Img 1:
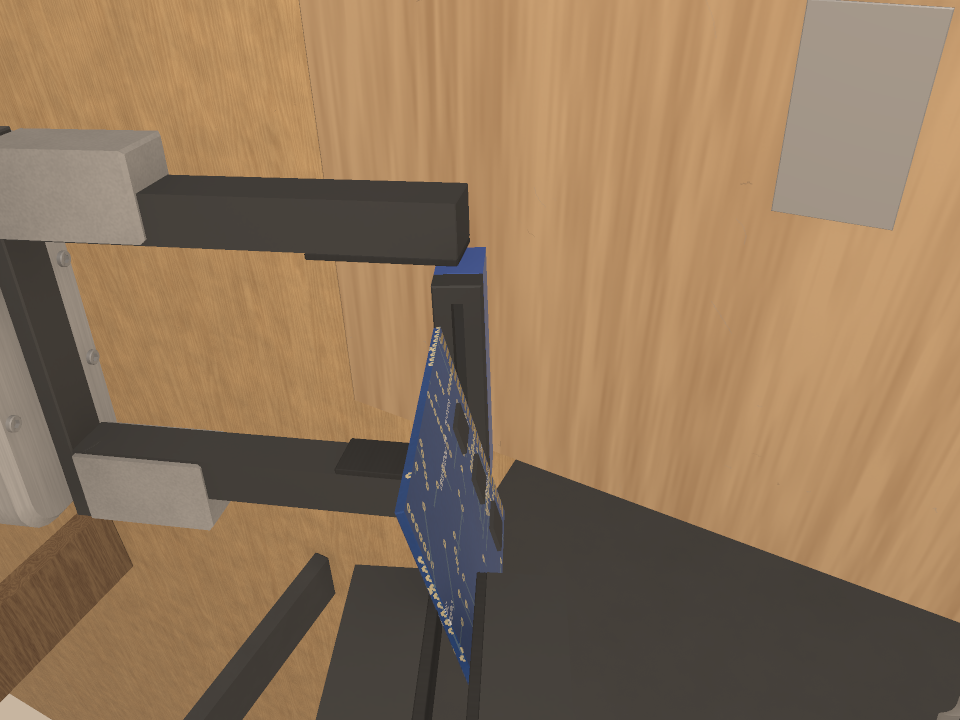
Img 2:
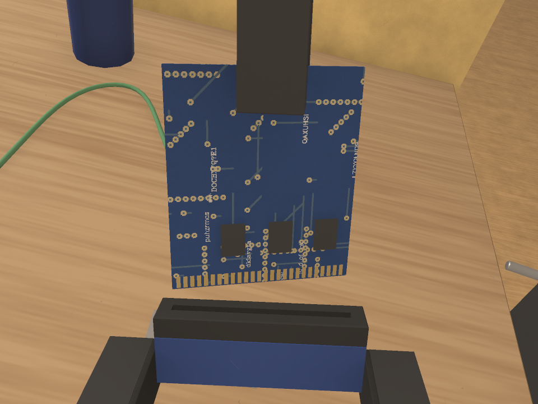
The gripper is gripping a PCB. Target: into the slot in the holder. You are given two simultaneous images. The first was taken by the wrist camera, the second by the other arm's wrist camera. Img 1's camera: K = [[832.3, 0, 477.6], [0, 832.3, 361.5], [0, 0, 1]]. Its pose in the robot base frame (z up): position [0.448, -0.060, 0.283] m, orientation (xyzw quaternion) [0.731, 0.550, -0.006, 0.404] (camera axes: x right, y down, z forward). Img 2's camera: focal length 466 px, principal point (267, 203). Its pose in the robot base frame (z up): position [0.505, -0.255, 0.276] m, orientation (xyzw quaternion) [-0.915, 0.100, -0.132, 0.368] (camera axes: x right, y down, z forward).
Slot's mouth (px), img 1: (462, 404)
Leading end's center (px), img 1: (471, 424)
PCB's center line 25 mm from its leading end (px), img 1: (464, 491)
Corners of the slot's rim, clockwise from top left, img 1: (450, 304), (463, 303), (472, 493), (461, 493)
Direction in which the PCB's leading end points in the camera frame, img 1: [0.05, -0.49, 0.87]
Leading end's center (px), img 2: (262, 281)
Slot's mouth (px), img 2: (261, 311)
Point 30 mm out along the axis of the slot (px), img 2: (263, 220)
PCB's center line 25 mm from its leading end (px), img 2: (263, 204)
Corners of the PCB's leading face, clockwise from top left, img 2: (174, 286), (342, 273), (343, 275), (174, 289)
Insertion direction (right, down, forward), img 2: [-0.03, 0.94, 0.33]
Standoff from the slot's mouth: 9 mm
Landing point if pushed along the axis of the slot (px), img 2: (261, 306)
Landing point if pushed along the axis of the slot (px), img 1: (473, 404)
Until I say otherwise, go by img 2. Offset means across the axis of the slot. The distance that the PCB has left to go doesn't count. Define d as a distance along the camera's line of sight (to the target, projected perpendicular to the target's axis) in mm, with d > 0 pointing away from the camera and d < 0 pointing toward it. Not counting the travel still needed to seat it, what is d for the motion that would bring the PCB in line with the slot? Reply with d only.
-3
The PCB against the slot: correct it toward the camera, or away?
toward the camera
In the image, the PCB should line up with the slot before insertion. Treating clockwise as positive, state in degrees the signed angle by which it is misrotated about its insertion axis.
-14°
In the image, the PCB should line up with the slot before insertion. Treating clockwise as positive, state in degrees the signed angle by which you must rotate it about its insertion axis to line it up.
+14°
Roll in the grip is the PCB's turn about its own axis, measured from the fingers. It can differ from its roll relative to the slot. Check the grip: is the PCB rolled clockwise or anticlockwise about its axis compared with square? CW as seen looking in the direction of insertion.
Anticlockwise
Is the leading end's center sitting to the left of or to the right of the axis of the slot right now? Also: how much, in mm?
0 mm
